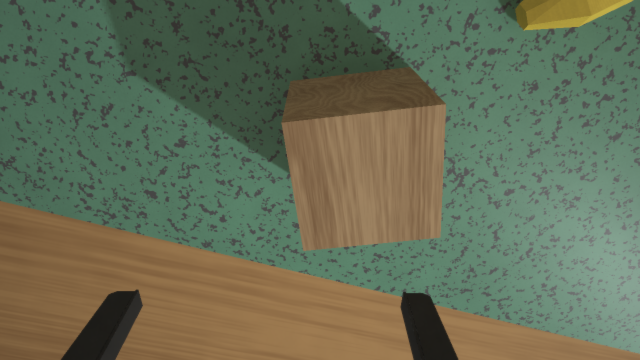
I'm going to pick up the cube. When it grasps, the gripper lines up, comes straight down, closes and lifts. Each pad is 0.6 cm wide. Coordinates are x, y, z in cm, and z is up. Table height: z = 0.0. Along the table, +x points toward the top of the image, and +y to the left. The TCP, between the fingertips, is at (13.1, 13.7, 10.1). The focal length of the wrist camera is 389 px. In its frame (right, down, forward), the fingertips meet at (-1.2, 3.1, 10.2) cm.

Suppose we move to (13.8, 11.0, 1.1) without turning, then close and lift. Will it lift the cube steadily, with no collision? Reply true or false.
true

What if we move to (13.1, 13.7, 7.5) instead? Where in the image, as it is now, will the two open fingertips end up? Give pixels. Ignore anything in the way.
(173, 236) and (385, 238)

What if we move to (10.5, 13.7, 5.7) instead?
(200, 262) and (373, 264)

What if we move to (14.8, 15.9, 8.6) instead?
(68, 211) and (317, 214)
